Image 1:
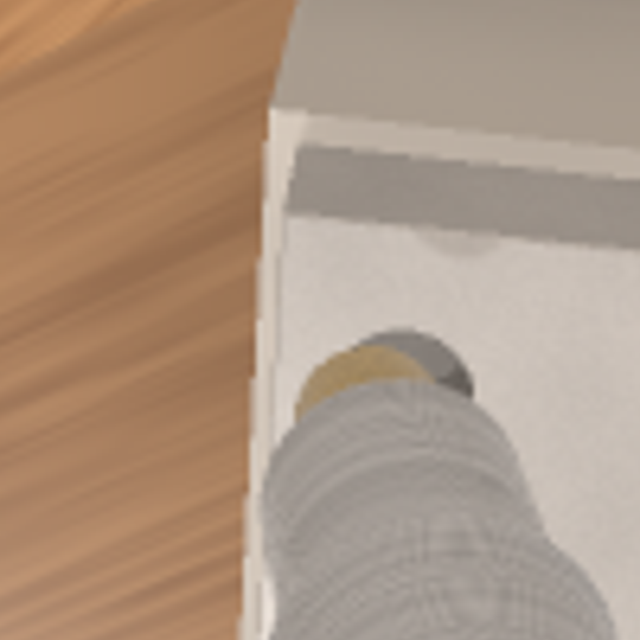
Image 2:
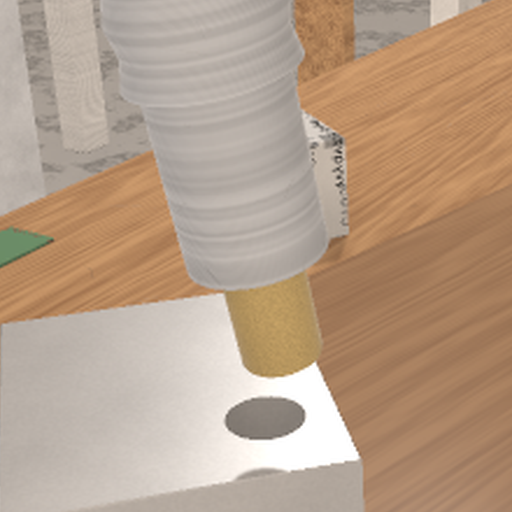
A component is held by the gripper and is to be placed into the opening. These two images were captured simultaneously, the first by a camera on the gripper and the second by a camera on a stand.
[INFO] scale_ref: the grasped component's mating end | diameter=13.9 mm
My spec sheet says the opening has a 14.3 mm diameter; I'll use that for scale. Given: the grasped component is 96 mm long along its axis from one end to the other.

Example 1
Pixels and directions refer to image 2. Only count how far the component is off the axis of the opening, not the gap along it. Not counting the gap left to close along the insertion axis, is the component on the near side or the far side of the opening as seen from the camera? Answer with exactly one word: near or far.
near

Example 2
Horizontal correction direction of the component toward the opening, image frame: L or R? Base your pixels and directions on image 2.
L

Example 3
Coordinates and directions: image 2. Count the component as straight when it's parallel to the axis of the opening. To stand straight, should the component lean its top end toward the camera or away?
away

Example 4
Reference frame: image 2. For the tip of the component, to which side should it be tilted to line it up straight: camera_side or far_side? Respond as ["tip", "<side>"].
["tip", "camera_side"]

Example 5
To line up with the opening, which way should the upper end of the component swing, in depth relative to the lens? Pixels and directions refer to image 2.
Away from the lens

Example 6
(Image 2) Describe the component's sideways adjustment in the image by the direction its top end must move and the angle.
Right, 9°
